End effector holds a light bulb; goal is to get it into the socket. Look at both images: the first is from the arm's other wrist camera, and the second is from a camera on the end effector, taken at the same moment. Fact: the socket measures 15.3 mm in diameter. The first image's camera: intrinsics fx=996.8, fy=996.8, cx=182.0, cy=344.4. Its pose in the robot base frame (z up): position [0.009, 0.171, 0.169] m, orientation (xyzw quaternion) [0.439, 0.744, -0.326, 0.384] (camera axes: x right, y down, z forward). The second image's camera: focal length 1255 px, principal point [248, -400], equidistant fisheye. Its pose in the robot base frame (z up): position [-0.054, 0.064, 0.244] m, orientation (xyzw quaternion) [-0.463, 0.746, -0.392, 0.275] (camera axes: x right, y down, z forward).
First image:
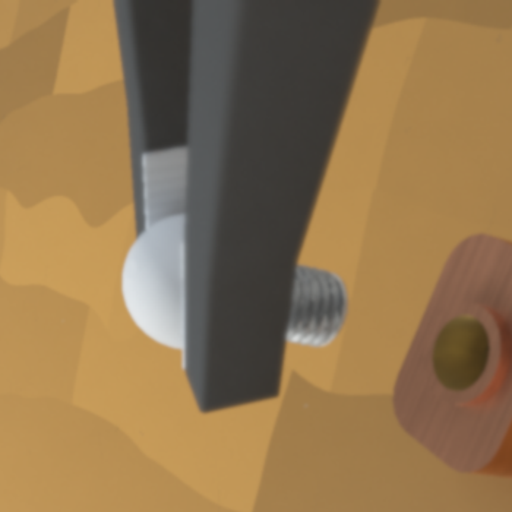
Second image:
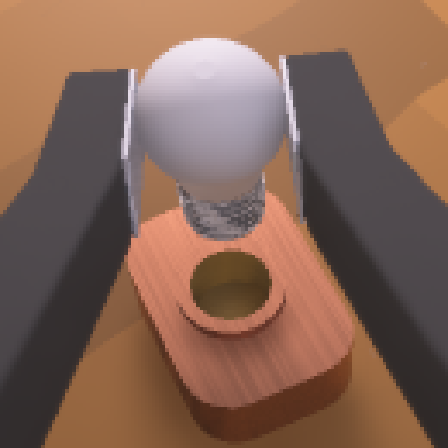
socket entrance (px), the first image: [460, 353]
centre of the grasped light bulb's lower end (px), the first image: [325, 309]
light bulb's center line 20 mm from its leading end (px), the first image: [233, 290]
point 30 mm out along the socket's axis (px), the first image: [342, 329]
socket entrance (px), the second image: [230, 284]
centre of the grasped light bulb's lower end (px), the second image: [224, 207]
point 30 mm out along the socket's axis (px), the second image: [220, 208]
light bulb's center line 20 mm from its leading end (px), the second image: [215, 144]
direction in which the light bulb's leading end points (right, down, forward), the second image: [0.05, 0.84, 0.54]
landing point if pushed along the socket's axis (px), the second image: [236, 298]
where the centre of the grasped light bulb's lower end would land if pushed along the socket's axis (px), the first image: [467, 339]
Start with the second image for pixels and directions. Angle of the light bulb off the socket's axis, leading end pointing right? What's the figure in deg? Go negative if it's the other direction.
0
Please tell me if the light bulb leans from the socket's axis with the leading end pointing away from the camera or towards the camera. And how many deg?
0°
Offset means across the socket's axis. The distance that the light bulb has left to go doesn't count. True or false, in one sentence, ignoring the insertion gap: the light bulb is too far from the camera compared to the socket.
False, it is not too far from the camera.
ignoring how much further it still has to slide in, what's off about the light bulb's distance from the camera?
it's too close
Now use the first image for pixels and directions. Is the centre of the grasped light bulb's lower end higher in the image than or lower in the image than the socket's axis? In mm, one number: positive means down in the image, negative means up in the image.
-2.9
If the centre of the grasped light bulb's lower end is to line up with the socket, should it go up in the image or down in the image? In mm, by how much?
2.9 mm down
